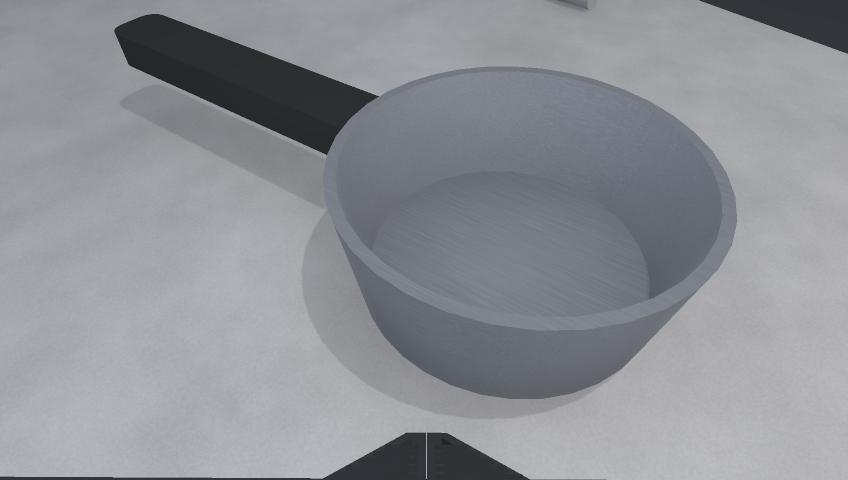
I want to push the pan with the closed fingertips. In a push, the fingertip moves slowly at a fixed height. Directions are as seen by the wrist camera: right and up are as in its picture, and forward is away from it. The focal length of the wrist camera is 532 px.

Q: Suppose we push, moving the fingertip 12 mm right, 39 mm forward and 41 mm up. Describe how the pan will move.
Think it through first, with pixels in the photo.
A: The push goes from [426, 442] to [467, 244].
In the photo, it goes mostly up.
The center of mass is at [478, 215]. Projected to the push's height, it's at [480, 188].
The push's line passes through the center of mass.
Pushing up, through the center of mass, slides it with almost no turn.
Answer: It slides along with almost no turn.

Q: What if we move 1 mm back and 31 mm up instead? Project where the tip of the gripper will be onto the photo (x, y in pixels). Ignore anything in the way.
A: [426, 291]

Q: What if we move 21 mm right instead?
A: [530, 442]

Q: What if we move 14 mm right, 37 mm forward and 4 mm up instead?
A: [477, 377]

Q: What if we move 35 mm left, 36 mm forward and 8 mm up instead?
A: [297, 363]
